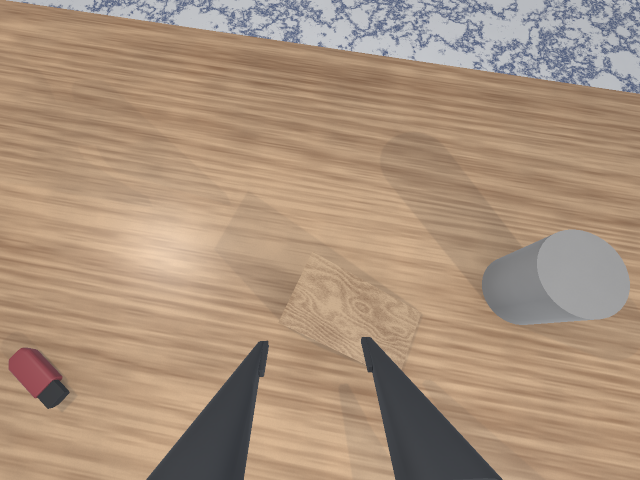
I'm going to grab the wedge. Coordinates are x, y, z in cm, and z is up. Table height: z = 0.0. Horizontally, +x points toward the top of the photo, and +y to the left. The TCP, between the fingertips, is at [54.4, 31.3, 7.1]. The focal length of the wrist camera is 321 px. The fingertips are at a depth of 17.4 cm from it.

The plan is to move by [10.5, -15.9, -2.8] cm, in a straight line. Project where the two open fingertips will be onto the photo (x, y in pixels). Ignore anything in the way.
[500, 191] and [567, 190]

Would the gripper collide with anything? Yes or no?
Yes
